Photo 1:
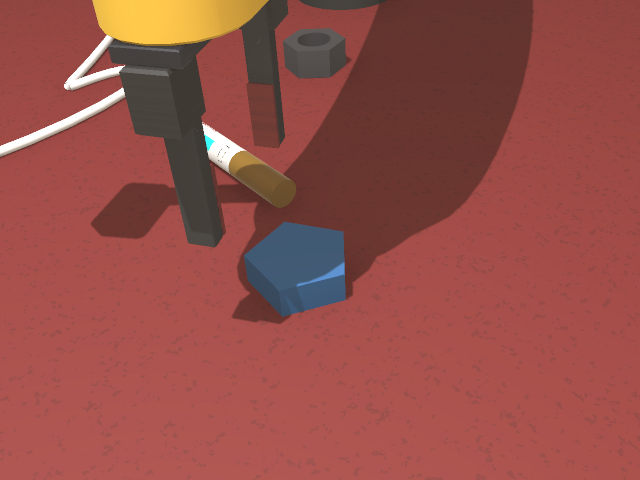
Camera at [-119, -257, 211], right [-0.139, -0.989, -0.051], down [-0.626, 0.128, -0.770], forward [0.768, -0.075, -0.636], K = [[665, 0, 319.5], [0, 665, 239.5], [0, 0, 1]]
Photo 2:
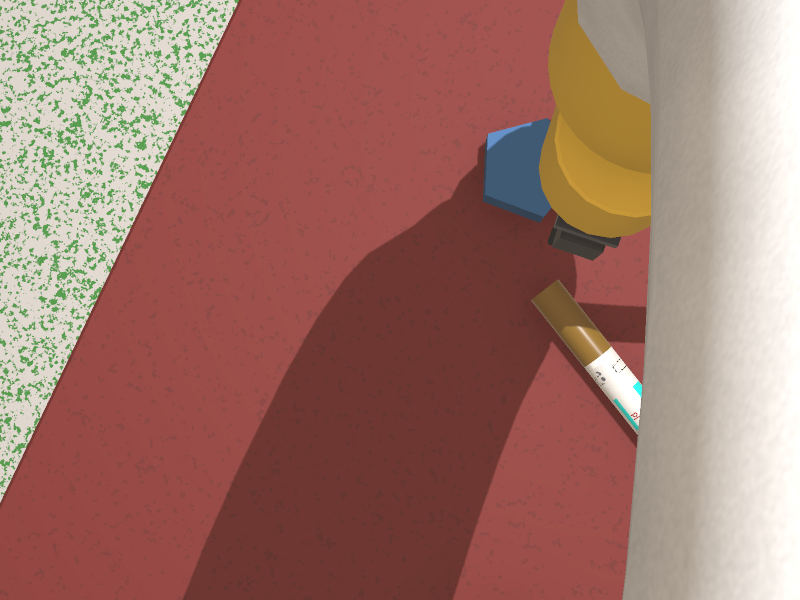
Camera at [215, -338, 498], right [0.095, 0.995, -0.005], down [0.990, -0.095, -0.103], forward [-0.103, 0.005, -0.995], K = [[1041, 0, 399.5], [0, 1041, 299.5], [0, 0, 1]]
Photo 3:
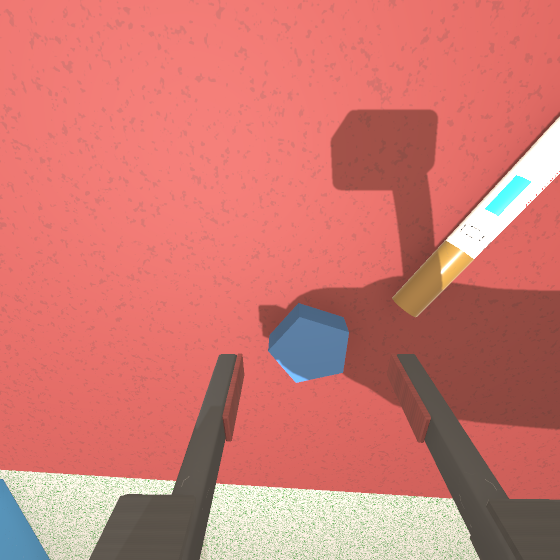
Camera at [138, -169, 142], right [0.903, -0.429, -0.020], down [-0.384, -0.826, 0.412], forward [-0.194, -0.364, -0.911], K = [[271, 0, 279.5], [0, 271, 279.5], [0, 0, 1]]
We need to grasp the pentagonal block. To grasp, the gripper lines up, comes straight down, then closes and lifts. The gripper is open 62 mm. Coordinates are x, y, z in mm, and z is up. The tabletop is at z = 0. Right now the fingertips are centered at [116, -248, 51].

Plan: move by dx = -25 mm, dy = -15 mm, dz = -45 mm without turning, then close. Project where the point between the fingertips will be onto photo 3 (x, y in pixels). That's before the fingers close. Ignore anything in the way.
[280, 343]

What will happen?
A finger hits the pentagonal block on the way in.

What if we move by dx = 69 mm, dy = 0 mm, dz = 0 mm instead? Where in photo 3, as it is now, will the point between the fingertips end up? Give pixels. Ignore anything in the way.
[484, 305]

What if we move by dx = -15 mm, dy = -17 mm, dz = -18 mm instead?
[298, 372]

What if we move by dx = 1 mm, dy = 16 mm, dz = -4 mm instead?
[301, 328]

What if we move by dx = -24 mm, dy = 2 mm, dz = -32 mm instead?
[268, 335]

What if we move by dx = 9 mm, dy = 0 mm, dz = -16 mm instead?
[328, 334]

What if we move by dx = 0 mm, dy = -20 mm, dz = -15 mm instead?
[327, 372]
